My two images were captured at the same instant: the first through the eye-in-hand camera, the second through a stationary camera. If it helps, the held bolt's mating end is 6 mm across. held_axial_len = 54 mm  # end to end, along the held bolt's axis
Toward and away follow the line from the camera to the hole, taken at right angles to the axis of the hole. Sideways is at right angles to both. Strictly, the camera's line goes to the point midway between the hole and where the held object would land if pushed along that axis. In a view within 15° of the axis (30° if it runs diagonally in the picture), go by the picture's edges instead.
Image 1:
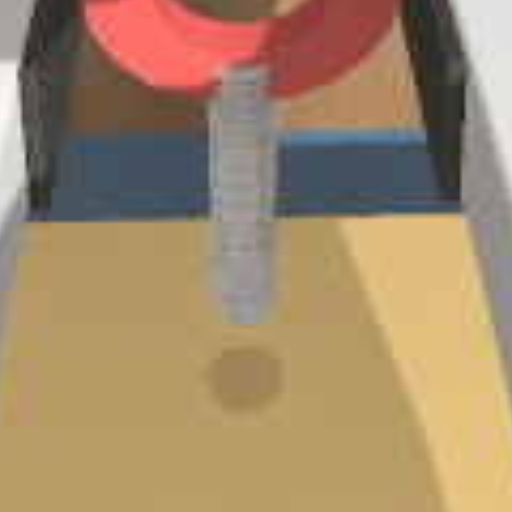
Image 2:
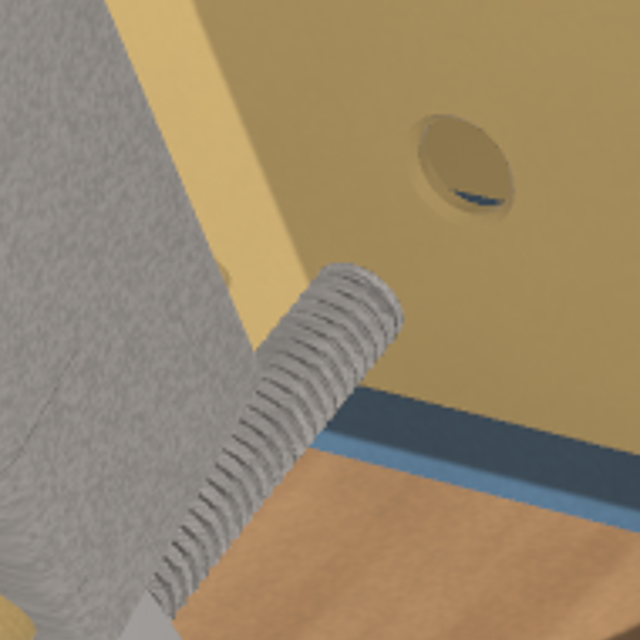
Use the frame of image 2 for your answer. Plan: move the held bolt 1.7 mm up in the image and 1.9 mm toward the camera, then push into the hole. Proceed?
No. Tilt the held bolt's tail end 6.7 deg up in the image and 7.4 deg toward the camera, pivoting on its tip. Then make that move, and push it straight in.
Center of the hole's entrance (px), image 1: [243, 374]
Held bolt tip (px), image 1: [244, 301]
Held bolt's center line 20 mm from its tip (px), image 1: [242, 162]
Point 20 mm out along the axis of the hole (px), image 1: [241, 282]
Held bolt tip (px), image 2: [362, 298]
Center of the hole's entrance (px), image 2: [458, 171]
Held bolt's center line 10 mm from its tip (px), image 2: [271, 411]
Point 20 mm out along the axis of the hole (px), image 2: [274, 340]
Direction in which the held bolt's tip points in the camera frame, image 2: [0.48, -0.64, 0.60]
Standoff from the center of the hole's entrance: 11.0 mm
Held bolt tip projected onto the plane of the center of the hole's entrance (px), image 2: [460, 207]
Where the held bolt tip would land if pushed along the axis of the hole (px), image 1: [245, 351]

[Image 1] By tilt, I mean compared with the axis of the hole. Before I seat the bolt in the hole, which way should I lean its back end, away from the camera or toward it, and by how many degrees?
Toward the camera, by 10.0 degrees.

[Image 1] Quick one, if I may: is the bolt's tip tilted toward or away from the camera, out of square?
Toward
